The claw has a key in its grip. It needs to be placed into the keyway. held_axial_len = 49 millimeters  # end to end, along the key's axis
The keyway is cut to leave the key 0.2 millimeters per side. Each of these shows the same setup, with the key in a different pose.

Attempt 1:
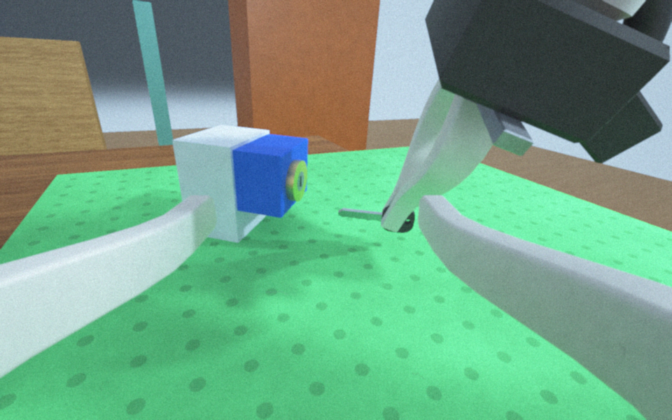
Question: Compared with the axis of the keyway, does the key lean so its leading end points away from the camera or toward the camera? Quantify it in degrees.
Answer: Toward, 5 degrees

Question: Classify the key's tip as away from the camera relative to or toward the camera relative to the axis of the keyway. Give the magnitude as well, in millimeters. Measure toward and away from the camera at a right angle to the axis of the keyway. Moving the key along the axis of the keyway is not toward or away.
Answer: Away, 6.4 mm

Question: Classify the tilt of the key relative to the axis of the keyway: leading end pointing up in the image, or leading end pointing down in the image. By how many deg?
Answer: Down, 2 degrees
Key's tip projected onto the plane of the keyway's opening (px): (300, 206)
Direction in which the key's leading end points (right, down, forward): [-0.99, -0.11, 0.11]

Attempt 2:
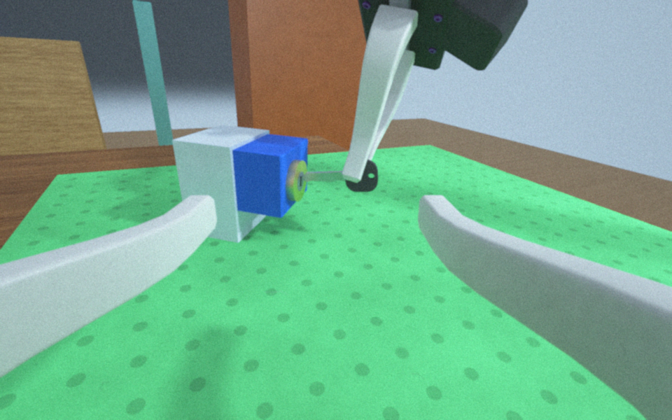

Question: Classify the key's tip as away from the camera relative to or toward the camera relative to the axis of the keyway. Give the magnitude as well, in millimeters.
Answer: Away, 2.3 mm

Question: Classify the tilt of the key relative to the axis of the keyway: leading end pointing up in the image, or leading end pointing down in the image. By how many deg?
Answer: Down, 9 degrees
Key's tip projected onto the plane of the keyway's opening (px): (302, 177)
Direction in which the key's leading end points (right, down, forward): [-0.98, 0.01, 0.20]

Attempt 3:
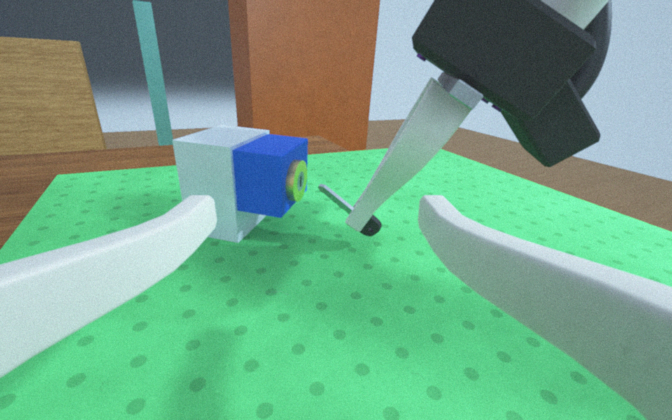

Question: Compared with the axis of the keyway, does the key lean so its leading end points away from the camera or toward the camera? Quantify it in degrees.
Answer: Toward, 14 degrees

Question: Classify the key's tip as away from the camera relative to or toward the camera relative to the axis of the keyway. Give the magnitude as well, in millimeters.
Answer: Away, 1.9 mm

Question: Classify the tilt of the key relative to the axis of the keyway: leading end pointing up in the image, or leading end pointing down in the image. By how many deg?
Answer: Up, 31 degrees
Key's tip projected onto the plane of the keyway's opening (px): (301, 182)
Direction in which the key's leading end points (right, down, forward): [-0.78, -0.63, -0.08]

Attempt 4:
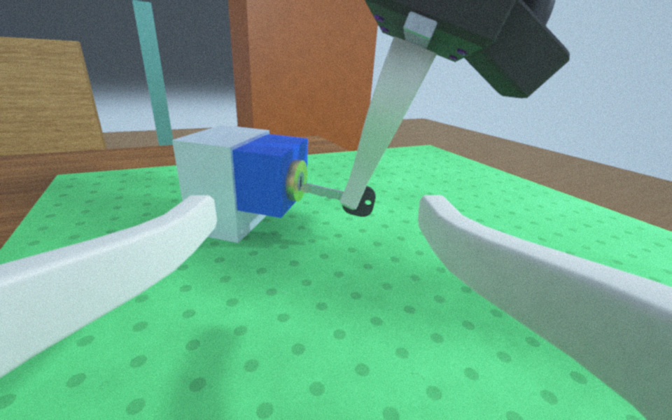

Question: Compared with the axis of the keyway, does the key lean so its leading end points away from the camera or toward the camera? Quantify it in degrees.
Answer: Toward, 5 degrees

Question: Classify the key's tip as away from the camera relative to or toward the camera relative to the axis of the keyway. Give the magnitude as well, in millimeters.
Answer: Away, 1.5 mm

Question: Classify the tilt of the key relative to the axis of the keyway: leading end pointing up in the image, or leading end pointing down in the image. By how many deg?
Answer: Up, 4 degrees
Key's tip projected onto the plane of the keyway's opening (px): (300, 187)
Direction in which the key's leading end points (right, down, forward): [-0.97, -0.22, 0.10]

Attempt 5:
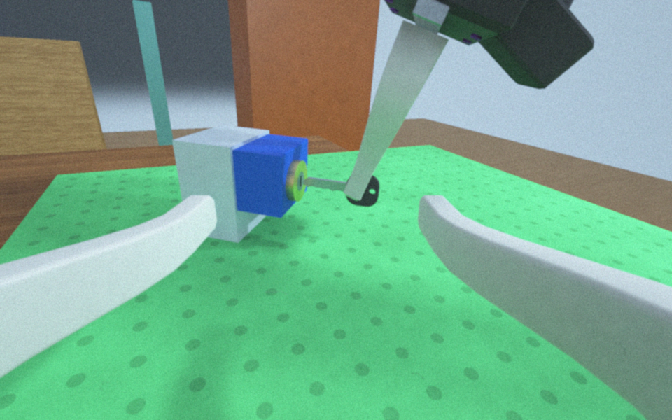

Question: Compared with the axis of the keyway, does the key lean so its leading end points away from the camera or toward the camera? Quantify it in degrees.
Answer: 0 degrees

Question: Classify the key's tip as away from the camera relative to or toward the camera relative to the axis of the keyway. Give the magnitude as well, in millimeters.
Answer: 0.0 mm

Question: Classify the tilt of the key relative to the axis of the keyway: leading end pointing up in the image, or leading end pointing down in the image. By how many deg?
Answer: 0 degrees
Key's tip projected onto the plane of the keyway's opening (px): (300, 181)
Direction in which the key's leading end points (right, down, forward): [-0.97, -0.15, 0.20]
